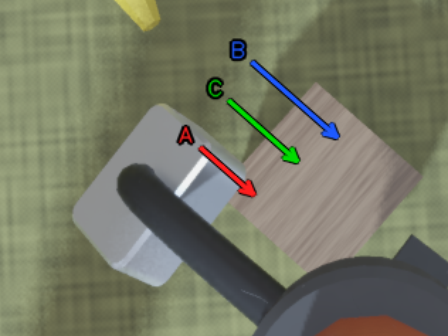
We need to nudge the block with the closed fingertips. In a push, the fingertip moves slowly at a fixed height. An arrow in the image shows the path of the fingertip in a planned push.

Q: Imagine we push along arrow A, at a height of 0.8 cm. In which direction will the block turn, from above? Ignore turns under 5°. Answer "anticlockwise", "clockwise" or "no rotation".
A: anticlockwise
